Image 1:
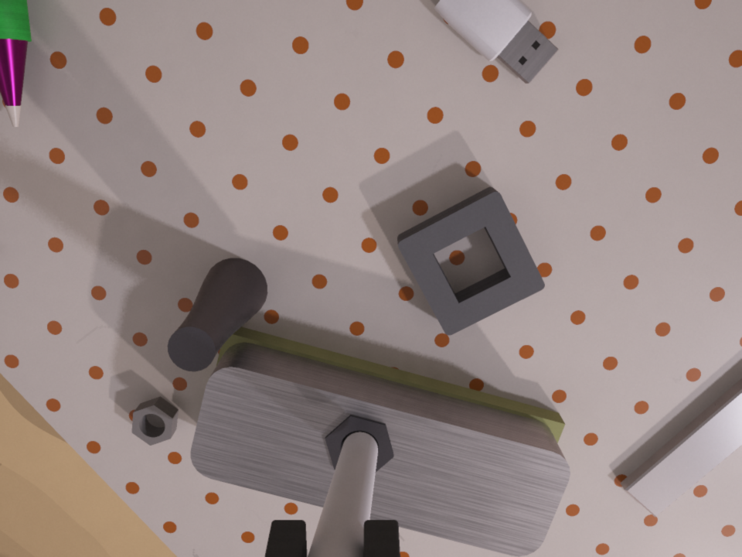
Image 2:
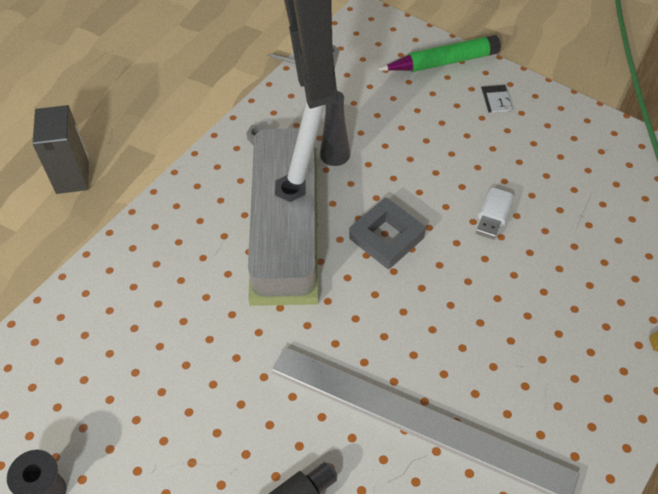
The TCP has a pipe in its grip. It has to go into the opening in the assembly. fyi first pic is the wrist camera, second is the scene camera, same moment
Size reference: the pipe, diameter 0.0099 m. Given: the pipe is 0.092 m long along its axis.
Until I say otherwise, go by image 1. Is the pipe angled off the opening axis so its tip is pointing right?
Yes
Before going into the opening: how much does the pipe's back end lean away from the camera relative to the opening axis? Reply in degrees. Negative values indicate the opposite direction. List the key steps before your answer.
If it were straight, the pipe would be seen about 30° from end-on
It's seen about 16° from end-on
Its back end leans 30 - 16 = 14° towards the camera, so its tip points away from the camera
Answer: -14
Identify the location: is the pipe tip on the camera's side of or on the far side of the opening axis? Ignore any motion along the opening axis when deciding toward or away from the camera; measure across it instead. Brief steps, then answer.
Image 1: tip at (360, 449), opening at (359, 447)
Image 2: tip at (296, 178), opening at (290, 187)
Let g be the gap along the axis, d the offset away from image 1's camera, and s the offset to the right in image 1
s ≈ 0.2 mm
In image 1 it looks 0.5 mm out along the axis: 0.5 g + 0.87 d = 0.5
In image 2 it looks 5.0 mm out along the axis: 0.62 g - 0.12 d - 0.77 s = 5.0
Solving: g = 7.6 mm, d = -3.8 mm
Answer: Camera's side
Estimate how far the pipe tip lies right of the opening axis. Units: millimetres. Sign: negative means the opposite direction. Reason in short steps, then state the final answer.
Tip at (360, 449), opening at (359, 447)
Gap along the axis ≈ 7.5 mm
Pushed straight in, it lands at (360, 436)
Its miss has a component of 0.7 px right
Scale that way ≈ 3.45 px/mm
Offset = 0.7 / 3.45 = 0.2 mm
Answer: 0.2
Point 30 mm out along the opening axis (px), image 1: (356, 510)
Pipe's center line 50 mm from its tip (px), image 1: (345, 518)
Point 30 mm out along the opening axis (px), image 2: (287, 153)
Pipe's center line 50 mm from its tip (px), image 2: (313, 113)
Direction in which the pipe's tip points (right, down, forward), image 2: [-0.22, 0.63, 0.75]
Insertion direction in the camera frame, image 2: [0.01, 0.56, 0.83]
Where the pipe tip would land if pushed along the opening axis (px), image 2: (296, 186)
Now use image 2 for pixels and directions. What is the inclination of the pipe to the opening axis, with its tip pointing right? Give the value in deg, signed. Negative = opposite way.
-13
